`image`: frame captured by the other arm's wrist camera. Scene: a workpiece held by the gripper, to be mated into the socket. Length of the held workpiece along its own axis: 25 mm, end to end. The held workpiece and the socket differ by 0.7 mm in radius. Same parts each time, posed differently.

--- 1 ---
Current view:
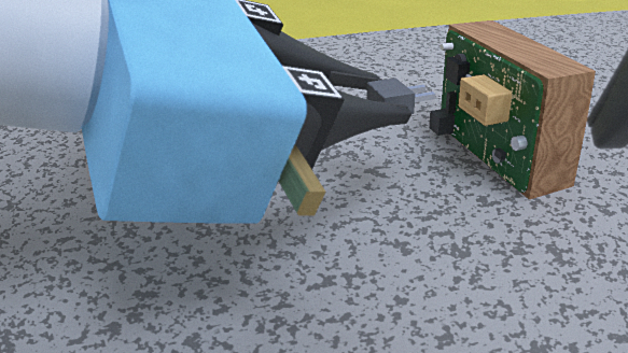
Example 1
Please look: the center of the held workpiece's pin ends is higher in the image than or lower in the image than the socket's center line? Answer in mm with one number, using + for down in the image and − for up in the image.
-7.0

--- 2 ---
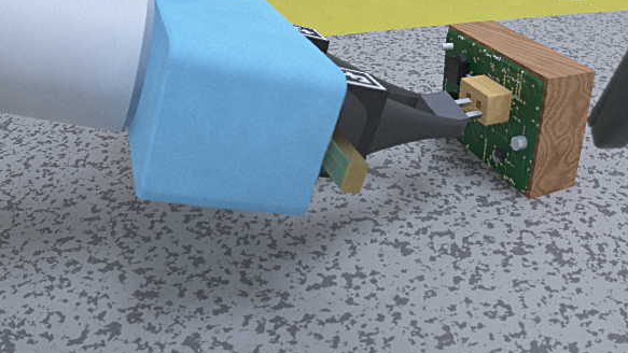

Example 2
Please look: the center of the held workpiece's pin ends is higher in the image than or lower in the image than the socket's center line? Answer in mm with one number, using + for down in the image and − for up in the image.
2.8

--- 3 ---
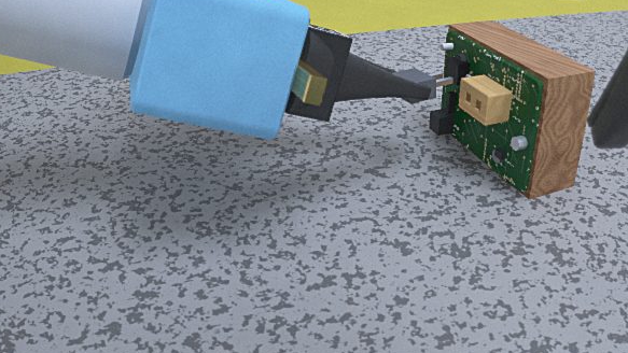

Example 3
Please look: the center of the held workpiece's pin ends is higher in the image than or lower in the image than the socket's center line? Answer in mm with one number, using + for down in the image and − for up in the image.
-12.2

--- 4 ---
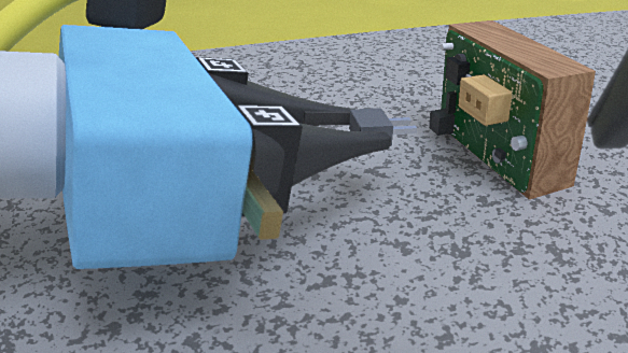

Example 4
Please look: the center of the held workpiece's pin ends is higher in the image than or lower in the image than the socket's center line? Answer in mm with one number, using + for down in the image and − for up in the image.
5.4

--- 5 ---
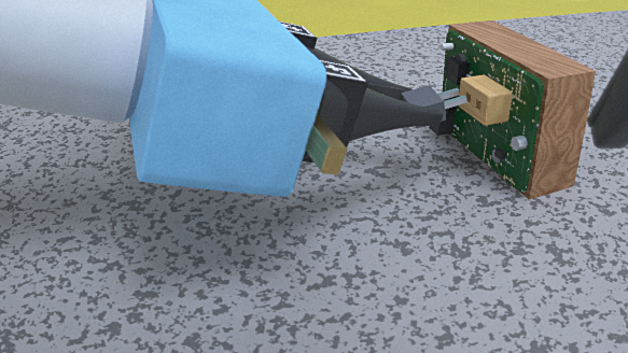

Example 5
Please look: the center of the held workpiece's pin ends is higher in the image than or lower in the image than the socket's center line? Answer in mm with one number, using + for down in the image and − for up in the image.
-3.5

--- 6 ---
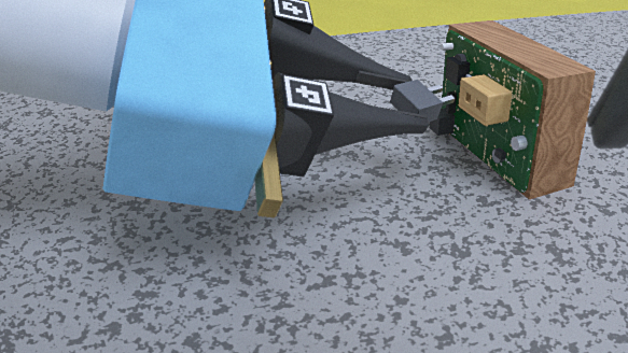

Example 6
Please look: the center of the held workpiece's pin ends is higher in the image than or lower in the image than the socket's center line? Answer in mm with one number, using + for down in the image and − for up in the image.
-5.2

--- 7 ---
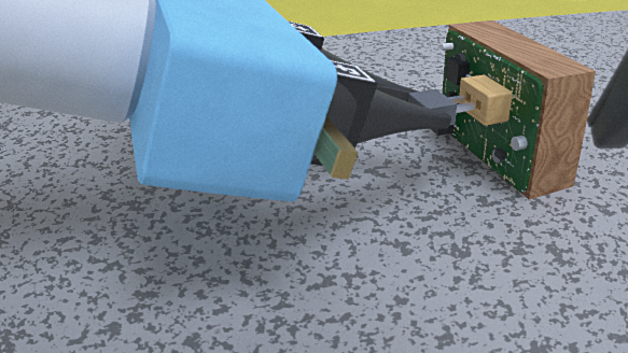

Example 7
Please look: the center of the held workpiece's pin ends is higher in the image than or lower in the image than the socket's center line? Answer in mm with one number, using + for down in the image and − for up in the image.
0.0

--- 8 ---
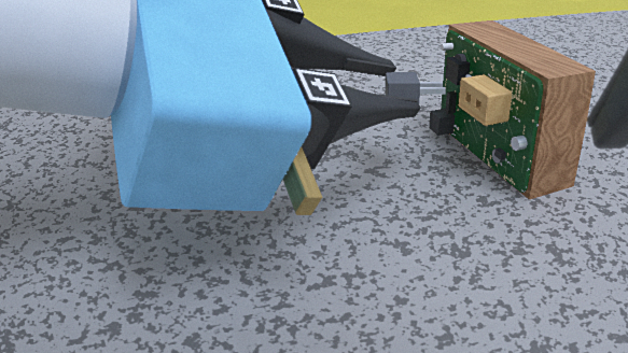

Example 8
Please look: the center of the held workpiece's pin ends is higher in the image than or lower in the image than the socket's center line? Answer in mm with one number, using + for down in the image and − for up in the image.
-7.8
